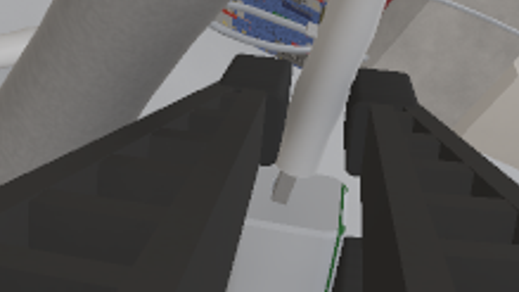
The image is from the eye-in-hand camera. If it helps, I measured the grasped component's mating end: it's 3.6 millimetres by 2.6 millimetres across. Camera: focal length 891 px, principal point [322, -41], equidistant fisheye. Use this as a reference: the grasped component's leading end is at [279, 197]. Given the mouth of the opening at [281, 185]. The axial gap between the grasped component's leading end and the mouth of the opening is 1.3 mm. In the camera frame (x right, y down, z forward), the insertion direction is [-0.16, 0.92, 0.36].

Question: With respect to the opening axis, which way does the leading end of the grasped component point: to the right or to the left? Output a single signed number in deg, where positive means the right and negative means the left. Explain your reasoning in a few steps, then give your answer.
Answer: Leading end at [279, 197]
30 mm back along its center line: [339, 46]
If it were straight, that would be at [306, 39]
The difference has a component of 34.1 px to the right
At about 6.57 px/mm, that's 34.1 / 6.57 = 5.2 mm
Its rear end leans asin(5.2 / 30) = 10° that way, so its leading end points to the left
Answer: -10
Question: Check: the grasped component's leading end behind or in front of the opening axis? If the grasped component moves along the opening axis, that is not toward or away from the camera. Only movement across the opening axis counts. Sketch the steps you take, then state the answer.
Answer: Leading end at [279, 197], opening at [281, 185]
Gap along the axis ≈ 1.3 mm
Pushed straight in, it lands at [278, 202]
Its miss has a component of 18.2 px toward the viewer
Scale that way ≈ 3.45 px/mm
Offset = 18.2 / 3.45 = 5.3 mm
Answer: in front
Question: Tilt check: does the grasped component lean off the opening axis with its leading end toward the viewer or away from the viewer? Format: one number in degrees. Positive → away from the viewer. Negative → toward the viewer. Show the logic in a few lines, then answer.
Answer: If it were straight, the grasped component would be seen about 53° from end-on
It's seen about 55° from end-on
Its rear end leans 55 - 53 = 2° away from the viewer, so its leading end points toward the viewer
Answer: -2
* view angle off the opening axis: 54 degrees
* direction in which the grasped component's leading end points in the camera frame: [-0.33, 0.88, 0.33]
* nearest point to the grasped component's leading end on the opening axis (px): [282, 179]
